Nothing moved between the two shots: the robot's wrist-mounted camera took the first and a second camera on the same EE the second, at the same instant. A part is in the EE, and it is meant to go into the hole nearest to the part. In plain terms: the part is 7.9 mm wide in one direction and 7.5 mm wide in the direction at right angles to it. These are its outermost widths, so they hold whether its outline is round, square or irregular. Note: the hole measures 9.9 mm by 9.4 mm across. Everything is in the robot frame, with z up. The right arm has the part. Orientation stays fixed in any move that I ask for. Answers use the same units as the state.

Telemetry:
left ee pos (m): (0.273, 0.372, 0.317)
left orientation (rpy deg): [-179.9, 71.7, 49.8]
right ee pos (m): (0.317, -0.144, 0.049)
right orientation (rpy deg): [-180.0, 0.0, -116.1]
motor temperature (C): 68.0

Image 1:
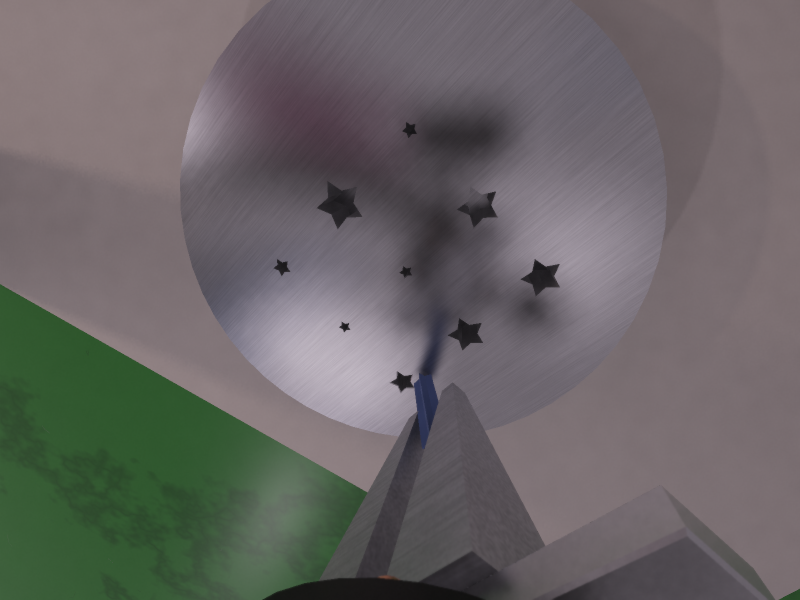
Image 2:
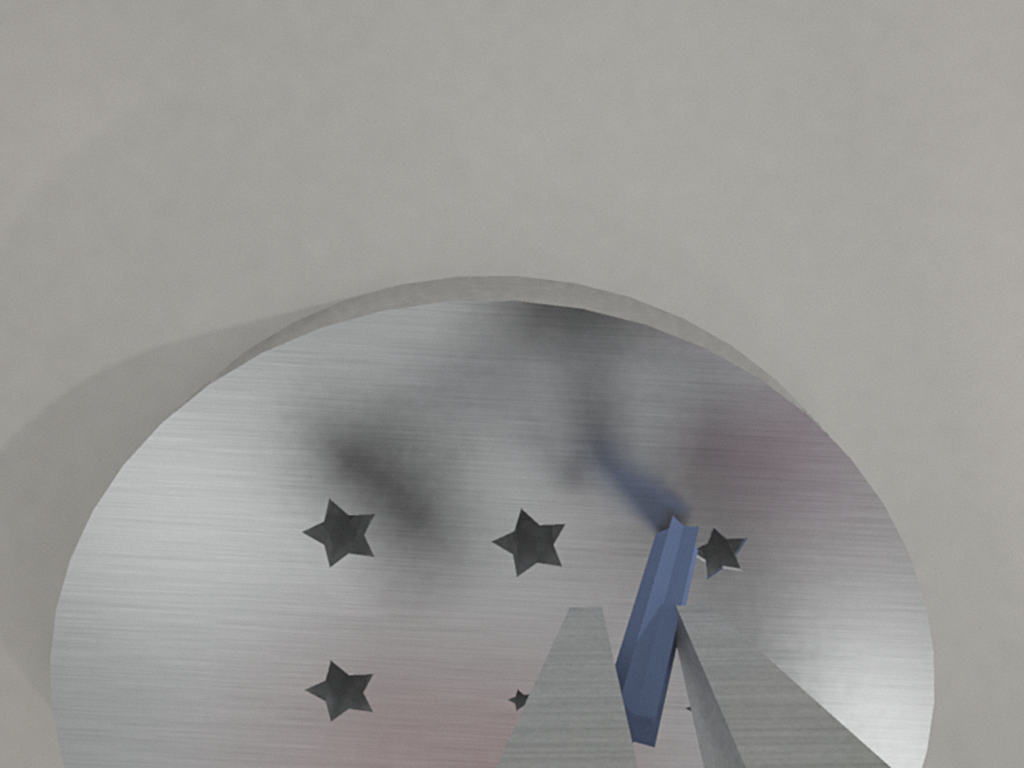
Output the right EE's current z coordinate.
0.049
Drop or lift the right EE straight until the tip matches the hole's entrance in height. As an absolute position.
(0.317, -0.144, 0.047)
